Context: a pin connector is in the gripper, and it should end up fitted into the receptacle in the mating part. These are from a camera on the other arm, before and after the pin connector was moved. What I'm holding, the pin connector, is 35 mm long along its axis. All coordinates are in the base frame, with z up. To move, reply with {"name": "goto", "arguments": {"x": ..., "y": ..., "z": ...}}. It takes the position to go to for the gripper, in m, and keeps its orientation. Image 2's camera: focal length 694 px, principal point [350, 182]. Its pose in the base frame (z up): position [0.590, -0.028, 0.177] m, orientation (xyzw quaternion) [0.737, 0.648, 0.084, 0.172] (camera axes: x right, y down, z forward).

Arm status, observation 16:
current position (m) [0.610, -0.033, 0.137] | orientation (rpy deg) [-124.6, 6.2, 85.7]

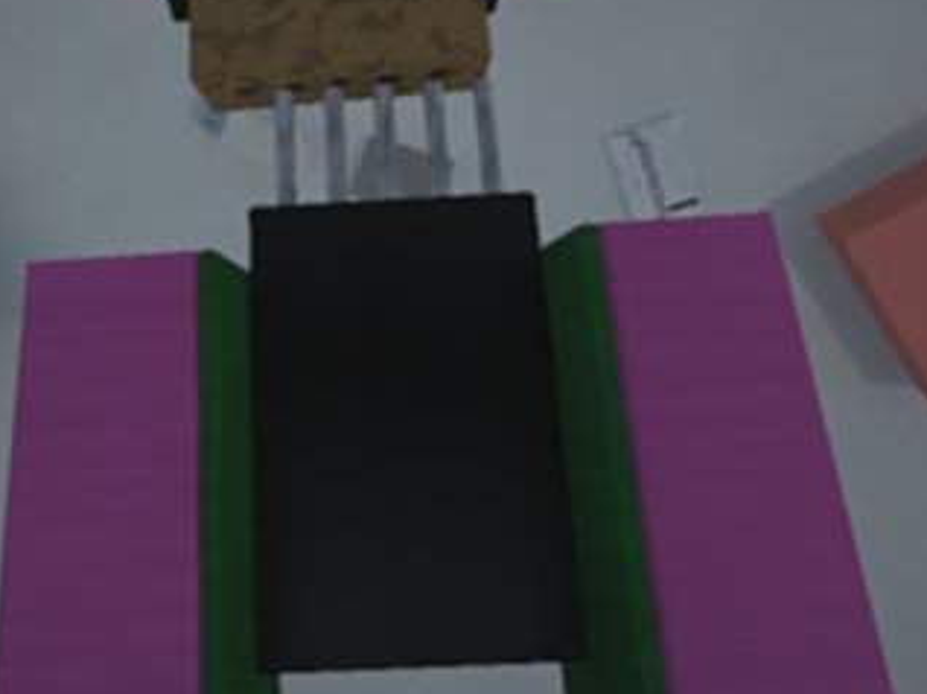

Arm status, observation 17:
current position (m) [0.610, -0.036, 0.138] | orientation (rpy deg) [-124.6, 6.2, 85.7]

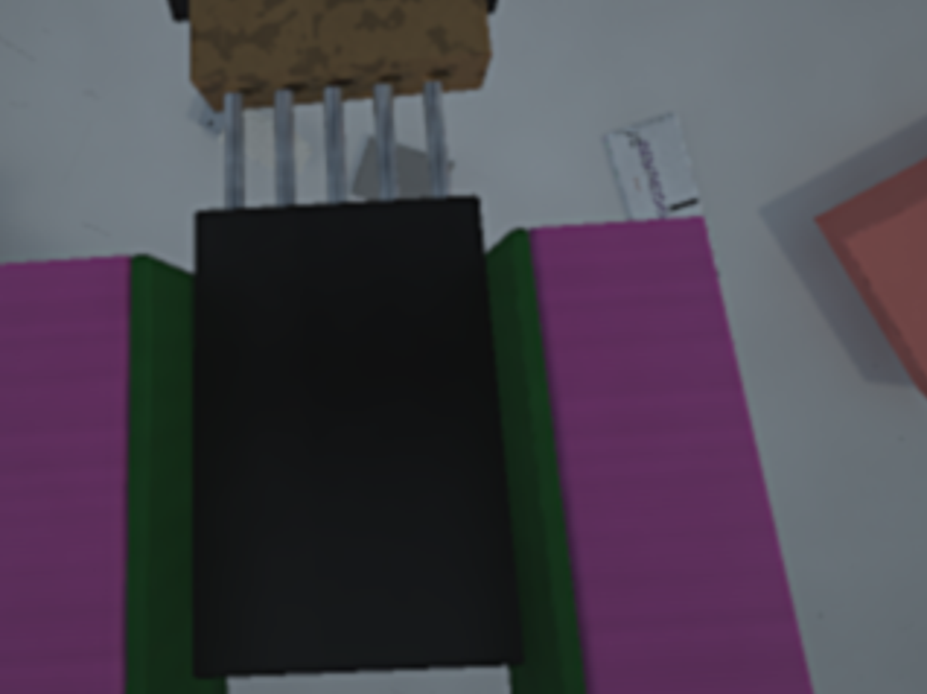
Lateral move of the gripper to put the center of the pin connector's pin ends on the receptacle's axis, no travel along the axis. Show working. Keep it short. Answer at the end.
Now at [0.610, -0.036, 0.138]
Move by [0.001, 0.000, -0.002]
x: 0.610 + 0.001 = 0.611
y: -0.036 + 0.000 = -0.036
z: 0.138 - 0.002 = 0.136
Final answer: {"name": "goto", "arguments": {"x": 0.611, "y": -0.036, "z": 0.136}}

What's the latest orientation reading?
[-124.6, 6.2, 85.7]

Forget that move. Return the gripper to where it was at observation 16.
{"name": "goto", "arguments": {"x": 0.610, "y": -0.033, "z": 0.137}}
